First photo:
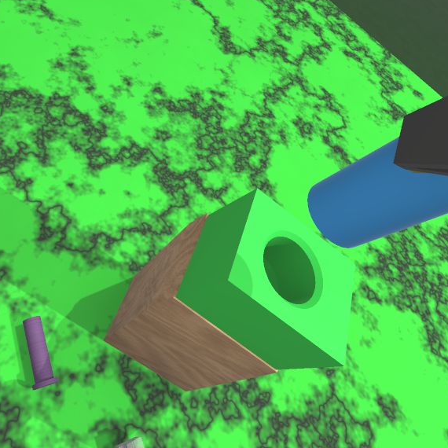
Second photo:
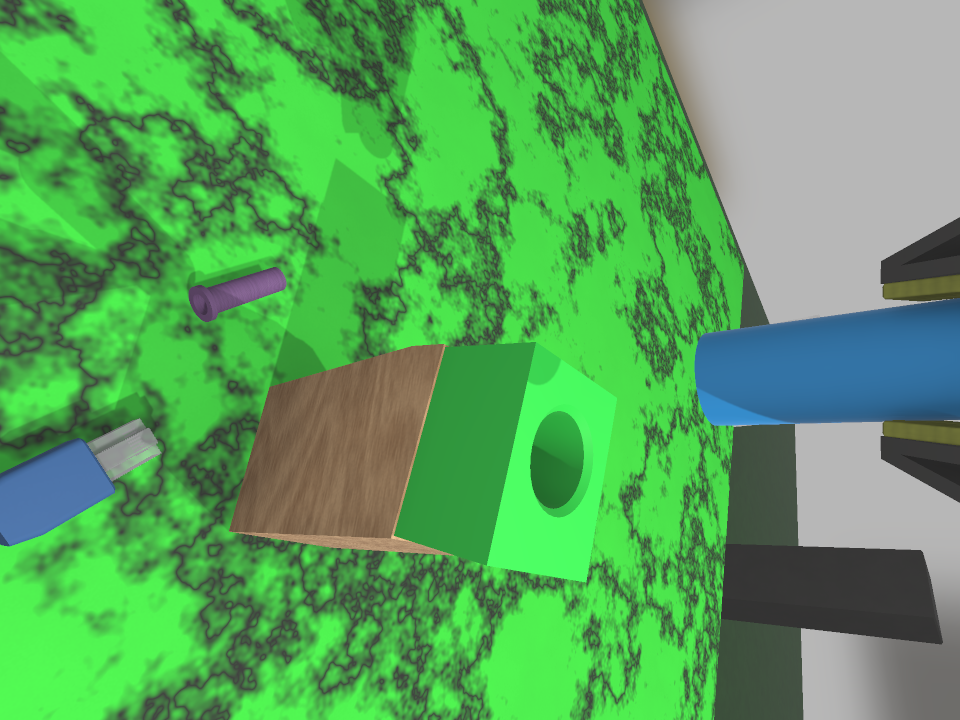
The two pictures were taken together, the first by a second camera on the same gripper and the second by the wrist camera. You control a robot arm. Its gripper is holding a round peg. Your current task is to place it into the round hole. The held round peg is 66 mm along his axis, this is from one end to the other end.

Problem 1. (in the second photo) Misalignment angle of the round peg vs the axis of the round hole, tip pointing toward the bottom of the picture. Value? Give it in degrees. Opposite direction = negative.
+5
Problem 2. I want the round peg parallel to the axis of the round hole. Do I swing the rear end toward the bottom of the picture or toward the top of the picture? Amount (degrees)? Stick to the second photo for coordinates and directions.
down, 5 deg
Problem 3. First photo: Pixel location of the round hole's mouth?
(293, 268)
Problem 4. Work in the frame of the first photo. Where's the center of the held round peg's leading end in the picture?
(336, 214)
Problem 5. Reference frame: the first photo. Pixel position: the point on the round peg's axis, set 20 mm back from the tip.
(406, 181)
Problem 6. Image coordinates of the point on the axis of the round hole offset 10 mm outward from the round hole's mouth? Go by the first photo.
(317, 260)
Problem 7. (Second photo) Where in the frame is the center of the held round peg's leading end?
(712, 379)
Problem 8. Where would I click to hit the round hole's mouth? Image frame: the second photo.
(564, 460)
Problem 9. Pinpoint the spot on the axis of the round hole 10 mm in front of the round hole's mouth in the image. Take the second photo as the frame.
(601, 464)
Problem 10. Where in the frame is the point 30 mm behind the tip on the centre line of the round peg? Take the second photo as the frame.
(907, 363)
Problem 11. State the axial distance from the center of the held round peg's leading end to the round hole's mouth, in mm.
33.8 mm
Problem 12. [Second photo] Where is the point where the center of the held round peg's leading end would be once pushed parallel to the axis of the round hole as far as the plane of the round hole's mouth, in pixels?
(567, 378)
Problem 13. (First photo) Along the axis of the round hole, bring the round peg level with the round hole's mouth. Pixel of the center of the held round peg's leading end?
(248, 248)
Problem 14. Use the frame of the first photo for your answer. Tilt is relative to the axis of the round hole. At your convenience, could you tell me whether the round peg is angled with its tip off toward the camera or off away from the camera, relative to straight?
Away
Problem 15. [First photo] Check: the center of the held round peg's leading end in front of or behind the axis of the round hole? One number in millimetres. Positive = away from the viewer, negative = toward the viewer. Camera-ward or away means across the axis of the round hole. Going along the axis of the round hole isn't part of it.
-16.2
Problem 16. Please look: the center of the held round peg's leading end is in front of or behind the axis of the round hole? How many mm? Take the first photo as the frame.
in front, 16.2 mm
